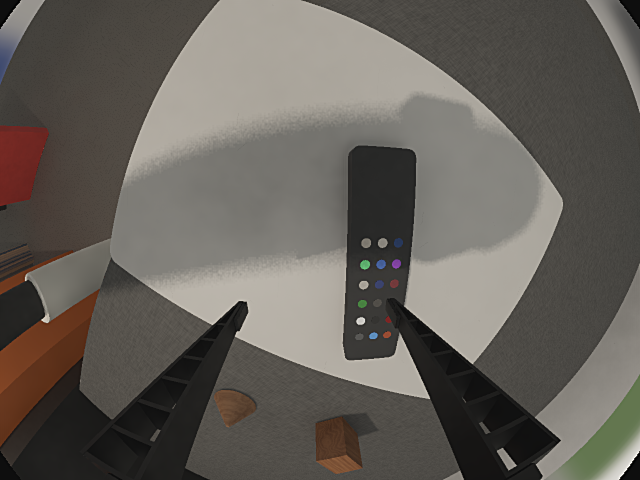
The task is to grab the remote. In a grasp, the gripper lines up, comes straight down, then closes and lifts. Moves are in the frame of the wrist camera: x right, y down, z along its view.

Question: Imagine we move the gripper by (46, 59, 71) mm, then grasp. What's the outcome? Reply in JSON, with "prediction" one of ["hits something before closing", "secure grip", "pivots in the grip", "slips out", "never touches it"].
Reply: {"prediction": "secure grip"}
